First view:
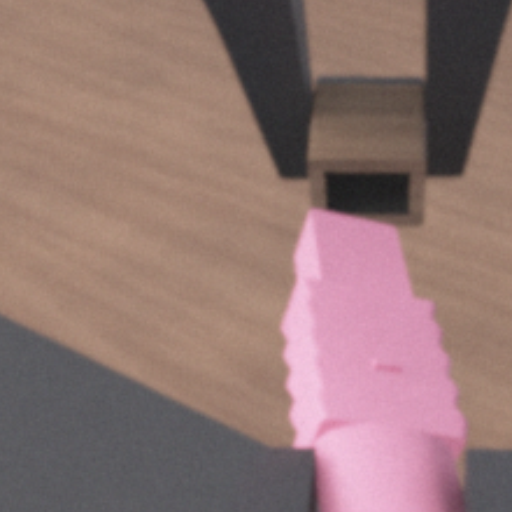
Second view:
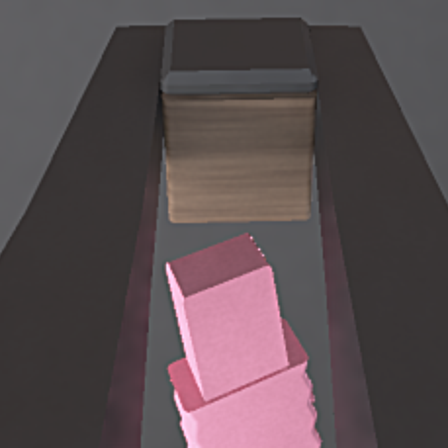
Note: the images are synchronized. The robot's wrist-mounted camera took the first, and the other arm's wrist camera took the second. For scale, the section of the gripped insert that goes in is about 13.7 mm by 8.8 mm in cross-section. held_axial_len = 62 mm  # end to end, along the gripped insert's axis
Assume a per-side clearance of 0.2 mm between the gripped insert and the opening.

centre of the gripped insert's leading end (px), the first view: [344, 239]
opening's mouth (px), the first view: [367, 193]
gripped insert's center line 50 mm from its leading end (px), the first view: [388, 477]
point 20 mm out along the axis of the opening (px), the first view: [364, 279]
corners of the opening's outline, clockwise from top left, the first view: [323, 171], [410, 172], [409, 215], [326, 214]
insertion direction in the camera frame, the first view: [0.01, -0.79, 0.61]
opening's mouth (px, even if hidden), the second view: [238, 184]
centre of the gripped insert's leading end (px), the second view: [217, 264]
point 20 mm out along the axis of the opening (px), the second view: [239, 282]
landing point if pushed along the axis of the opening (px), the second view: [215, 195]
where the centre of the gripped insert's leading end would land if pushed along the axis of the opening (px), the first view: [347, 183]
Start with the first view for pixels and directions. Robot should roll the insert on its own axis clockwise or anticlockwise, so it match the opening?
anticlockwise
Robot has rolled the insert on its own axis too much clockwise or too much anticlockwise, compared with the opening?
clockwise
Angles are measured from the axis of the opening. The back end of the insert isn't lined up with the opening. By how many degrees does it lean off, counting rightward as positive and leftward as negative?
+8°
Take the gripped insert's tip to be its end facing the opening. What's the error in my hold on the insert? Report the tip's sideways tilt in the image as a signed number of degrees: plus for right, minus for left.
-8°
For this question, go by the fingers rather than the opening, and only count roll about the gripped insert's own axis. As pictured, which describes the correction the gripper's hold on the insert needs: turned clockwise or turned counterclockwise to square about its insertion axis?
It needs to be turned counterclockwise.
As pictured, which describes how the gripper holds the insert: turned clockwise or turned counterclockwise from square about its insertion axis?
It's held turned clockwise from square.
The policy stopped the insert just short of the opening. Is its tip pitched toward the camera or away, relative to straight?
Its tip is pitched away from the camera.
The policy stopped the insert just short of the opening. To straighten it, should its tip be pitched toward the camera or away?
Its tip should be pitched toward the camera.
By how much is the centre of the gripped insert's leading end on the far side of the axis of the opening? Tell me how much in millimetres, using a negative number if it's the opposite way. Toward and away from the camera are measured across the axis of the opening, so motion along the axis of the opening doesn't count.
-2
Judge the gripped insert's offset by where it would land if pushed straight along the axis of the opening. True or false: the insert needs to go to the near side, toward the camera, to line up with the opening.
False
